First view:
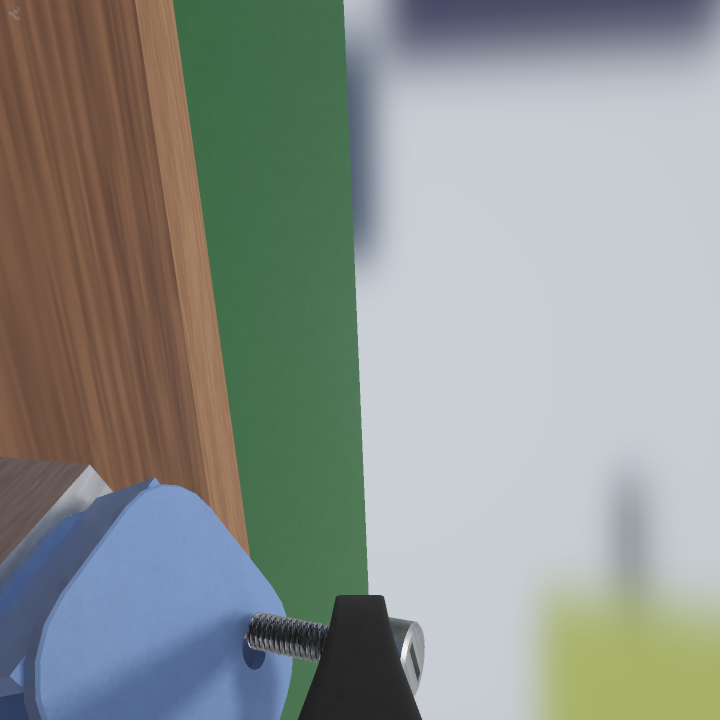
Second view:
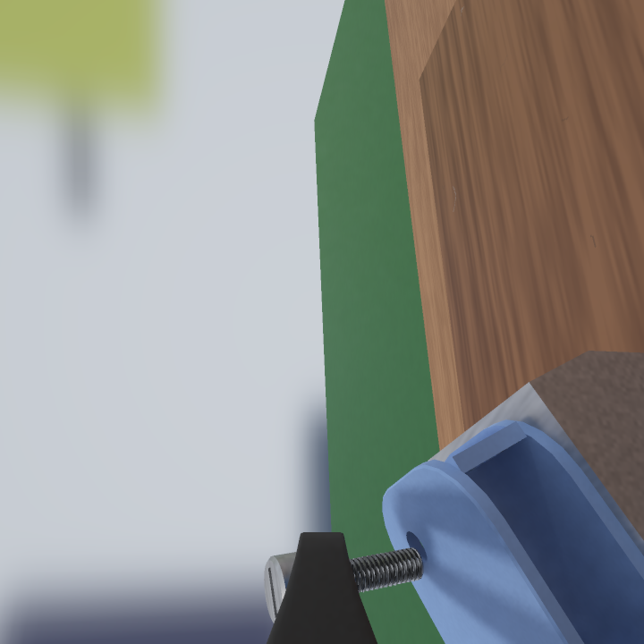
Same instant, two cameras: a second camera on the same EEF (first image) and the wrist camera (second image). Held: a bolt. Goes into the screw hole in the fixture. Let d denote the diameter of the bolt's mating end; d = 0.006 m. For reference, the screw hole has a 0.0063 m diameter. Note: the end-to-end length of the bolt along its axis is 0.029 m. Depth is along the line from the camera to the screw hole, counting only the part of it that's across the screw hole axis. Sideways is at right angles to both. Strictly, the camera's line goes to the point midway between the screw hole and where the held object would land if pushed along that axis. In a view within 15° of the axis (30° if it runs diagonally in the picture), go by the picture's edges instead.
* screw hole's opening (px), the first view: [254, 649]
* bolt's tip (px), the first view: [255, 629]
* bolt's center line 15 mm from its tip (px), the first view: [334, 645]
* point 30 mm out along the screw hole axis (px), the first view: [410, 619]
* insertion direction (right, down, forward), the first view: [-0.86, 0.33, 0.39]
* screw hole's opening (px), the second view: [416, 547]
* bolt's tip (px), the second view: [415, 563]
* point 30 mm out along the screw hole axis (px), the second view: [276, 634]
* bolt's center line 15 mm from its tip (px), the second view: [345, 577]
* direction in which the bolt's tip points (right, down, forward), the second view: [0.92, 0.00, 0.39]
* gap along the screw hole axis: 1.1 mm
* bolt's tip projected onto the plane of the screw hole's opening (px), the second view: [420, 560]
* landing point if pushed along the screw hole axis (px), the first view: [250, 630]

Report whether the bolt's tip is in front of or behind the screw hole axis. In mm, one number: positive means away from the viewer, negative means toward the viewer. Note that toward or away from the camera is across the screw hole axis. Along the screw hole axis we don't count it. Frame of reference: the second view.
2.0

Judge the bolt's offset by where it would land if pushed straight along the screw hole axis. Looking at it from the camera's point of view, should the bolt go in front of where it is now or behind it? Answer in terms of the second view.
front

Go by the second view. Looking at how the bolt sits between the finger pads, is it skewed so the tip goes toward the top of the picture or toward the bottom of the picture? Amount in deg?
0.0 deg

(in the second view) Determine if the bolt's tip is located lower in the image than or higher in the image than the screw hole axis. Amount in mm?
lower, 2.3 mm

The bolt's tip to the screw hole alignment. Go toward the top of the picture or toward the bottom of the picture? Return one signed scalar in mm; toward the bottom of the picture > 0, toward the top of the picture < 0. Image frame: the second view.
-2.3

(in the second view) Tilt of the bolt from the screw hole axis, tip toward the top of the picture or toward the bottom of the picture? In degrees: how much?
down, 16.7 deg

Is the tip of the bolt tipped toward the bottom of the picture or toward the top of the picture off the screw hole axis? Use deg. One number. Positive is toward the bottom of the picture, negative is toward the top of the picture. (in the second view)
16.7
